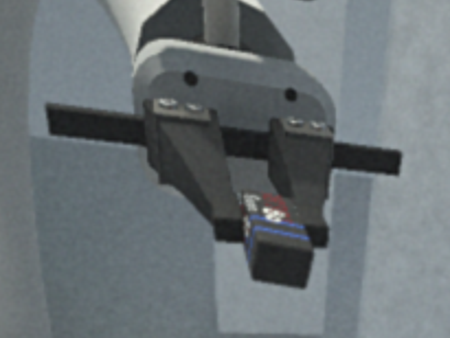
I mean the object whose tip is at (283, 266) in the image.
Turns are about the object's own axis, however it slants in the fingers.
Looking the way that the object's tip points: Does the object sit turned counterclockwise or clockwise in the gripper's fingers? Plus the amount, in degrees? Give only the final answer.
counterclockwise, 8°
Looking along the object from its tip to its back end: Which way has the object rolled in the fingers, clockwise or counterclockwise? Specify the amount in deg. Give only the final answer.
clockwise, 8°
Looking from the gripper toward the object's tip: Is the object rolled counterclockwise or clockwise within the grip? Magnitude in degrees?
counterclockwise, 8°
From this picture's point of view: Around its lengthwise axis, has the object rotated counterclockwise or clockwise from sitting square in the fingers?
clockwise
